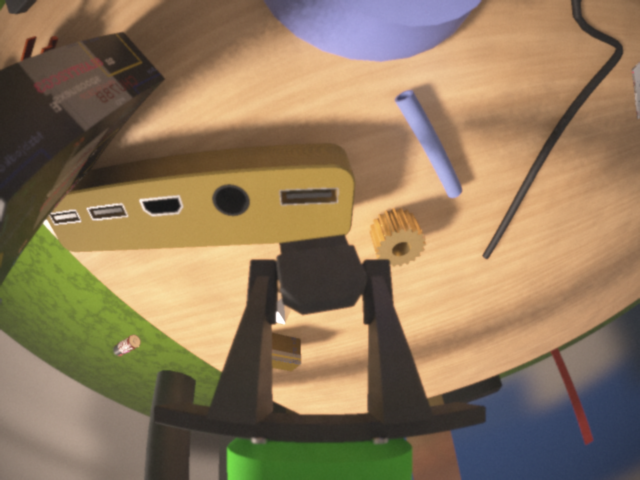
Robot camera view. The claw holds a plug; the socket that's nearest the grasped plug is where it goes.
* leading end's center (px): (312, 244)
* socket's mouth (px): (309, 196)
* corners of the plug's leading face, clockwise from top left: (278, 242), (345, 233), (343, 247), (280, 256)
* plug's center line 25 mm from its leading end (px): (326, 298)
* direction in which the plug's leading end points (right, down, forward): [-0.19, -0.67, 0.72]
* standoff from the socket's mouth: 27.5 mm
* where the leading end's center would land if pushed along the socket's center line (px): (309, 202)
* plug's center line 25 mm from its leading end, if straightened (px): (316, 299)
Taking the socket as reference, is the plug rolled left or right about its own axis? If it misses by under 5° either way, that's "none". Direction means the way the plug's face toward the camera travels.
none
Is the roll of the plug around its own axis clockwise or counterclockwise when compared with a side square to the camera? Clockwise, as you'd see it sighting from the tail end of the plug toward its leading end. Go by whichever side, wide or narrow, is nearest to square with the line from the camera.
clockwise
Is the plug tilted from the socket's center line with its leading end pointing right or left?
left
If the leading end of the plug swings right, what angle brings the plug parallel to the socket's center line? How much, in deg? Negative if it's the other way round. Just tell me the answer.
7
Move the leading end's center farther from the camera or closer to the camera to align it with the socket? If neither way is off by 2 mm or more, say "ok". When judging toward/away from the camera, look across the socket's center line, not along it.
closer
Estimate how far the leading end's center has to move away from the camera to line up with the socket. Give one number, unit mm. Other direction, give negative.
-3.3
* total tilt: 7°
